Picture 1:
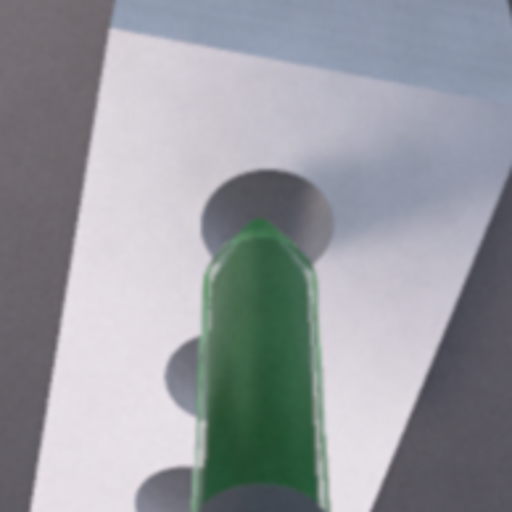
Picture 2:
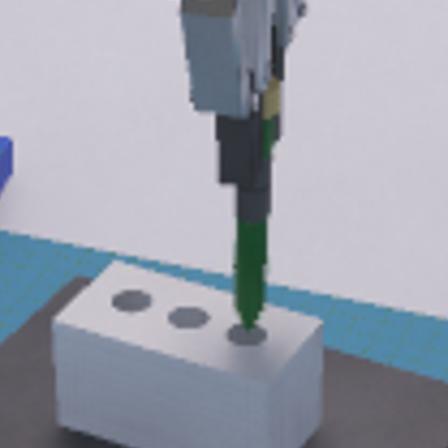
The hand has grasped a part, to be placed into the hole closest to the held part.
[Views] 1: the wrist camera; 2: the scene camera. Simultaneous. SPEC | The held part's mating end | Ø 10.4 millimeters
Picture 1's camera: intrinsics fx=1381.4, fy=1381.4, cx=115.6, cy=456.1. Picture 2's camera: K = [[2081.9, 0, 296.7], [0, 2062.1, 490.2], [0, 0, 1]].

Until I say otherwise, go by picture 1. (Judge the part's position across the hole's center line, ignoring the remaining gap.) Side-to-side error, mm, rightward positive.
-0.7 mm
